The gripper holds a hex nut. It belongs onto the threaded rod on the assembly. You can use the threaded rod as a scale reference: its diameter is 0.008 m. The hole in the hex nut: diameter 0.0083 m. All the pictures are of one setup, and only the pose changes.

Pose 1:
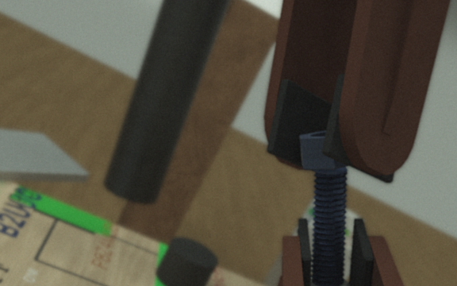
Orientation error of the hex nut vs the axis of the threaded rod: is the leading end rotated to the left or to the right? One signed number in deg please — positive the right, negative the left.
6.3
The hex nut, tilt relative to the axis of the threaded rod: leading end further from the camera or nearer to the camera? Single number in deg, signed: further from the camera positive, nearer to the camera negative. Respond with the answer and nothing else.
-1.2
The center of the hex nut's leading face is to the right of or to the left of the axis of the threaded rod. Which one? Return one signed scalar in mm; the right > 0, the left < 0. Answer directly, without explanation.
0.1
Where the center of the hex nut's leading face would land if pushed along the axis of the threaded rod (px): (331, 168)
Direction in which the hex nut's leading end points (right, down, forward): [0.11, 0.96, 0.25]

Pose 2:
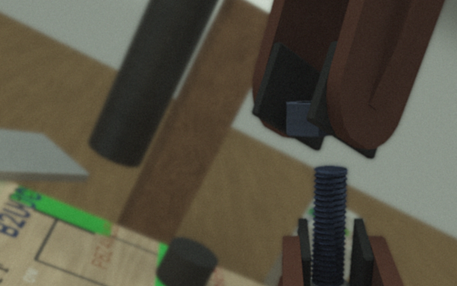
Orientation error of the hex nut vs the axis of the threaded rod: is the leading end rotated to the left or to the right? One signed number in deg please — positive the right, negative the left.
1.5
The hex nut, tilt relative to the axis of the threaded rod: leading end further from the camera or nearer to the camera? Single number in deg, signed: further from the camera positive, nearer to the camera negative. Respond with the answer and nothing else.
-1.5
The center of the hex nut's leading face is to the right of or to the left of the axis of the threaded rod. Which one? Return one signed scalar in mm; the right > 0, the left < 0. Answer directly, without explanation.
-3.5
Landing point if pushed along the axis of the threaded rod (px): (315, 167)
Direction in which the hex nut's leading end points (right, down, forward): [0.02, 0.97, 0.25]
